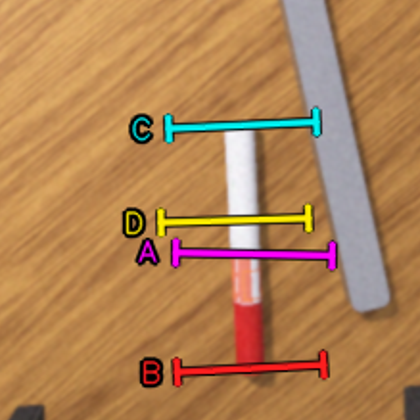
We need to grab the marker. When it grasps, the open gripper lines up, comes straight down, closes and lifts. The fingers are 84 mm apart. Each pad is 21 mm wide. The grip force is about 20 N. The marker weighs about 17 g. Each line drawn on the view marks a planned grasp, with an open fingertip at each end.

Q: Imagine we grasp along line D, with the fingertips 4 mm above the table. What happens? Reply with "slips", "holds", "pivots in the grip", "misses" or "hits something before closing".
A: holds
